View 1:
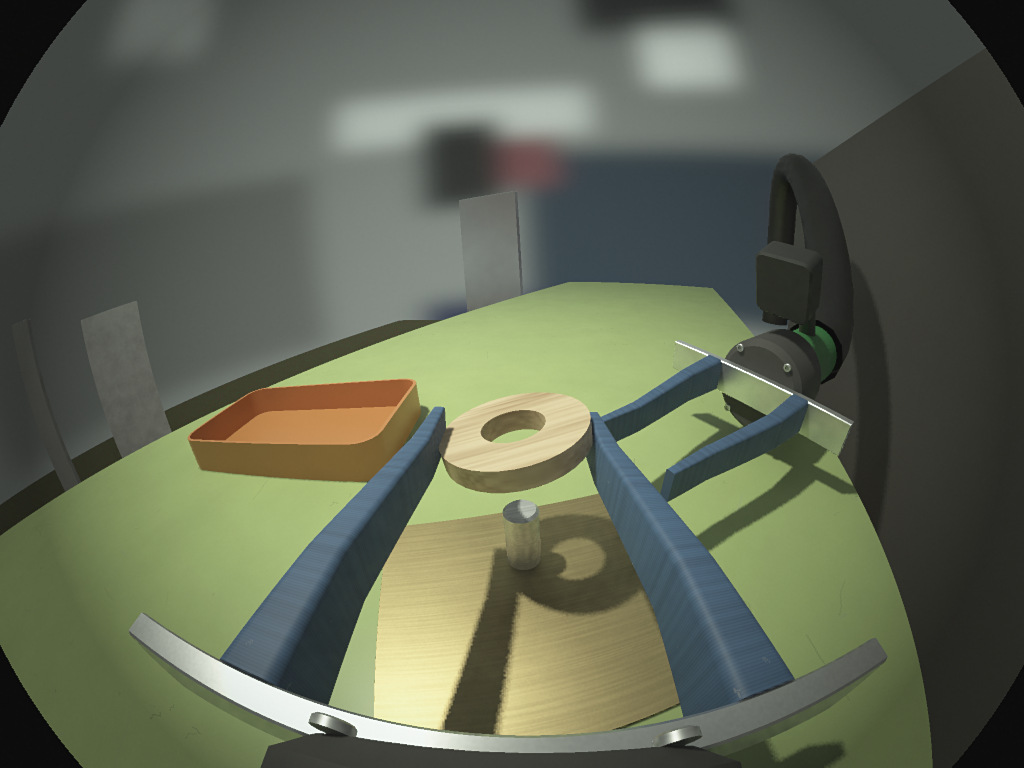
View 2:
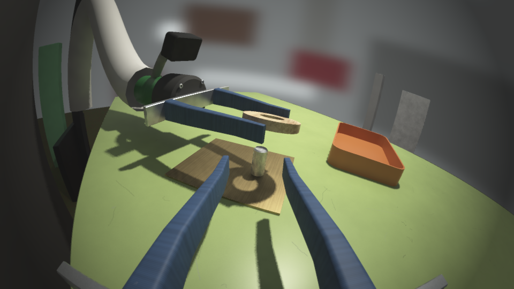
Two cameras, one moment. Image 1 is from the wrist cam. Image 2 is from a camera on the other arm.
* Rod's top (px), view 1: x=520, y=509
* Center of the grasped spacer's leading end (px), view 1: x=517, y=445
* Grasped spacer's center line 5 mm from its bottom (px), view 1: x=514, y=433
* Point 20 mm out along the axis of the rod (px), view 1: x=517, y=465
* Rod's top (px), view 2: x=261, y=148
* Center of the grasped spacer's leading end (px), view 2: x=270, y=126
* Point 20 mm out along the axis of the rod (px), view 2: x=264, y=129
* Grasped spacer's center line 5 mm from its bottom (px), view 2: x=271, y=120
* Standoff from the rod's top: 24.7 mm
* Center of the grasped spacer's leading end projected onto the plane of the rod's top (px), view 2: x=266, y=150
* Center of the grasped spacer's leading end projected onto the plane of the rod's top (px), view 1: x=521, y=499

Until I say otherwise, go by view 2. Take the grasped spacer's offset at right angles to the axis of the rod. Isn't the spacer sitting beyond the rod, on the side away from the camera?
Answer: No

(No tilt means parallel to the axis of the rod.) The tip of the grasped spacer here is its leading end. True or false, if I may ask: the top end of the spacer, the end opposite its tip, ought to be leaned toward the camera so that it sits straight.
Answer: True

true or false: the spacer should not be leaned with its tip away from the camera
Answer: false

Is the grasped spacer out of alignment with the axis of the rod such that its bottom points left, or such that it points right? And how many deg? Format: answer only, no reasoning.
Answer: 2° left

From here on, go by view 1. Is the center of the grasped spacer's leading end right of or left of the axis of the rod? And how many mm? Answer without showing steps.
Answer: 0.5 mm right
